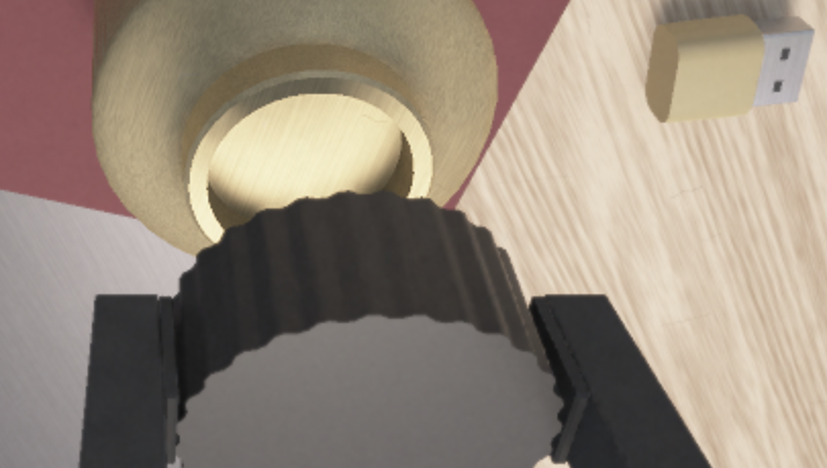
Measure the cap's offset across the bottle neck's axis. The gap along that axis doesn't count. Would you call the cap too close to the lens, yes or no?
Yes
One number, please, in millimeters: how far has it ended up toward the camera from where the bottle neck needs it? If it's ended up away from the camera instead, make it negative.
+3 mm
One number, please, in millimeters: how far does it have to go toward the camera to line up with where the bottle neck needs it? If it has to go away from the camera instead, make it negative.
-3 mm
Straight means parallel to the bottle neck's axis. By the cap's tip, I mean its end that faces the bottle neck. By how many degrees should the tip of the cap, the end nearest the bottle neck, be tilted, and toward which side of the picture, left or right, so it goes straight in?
2° to the left
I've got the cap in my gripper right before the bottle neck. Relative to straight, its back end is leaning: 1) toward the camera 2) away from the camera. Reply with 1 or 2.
2
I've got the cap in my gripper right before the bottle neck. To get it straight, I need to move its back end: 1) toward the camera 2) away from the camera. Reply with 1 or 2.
1
